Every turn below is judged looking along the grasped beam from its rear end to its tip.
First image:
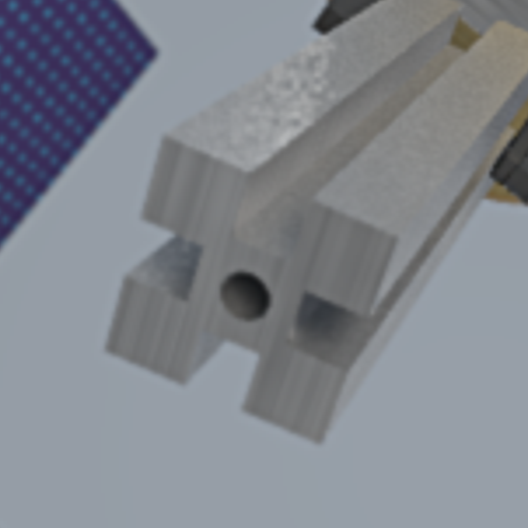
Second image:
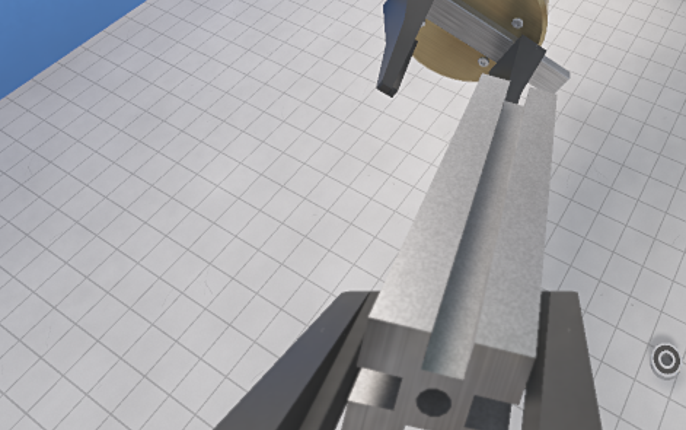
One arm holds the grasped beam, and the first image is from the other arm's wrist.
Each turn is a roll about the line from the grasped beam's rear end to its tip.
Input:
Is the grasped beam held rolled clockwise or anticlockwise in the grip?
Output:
clockwise
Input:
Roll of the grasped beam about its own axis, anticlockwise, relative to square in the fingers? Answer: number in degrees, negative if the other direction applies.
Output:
-16.8
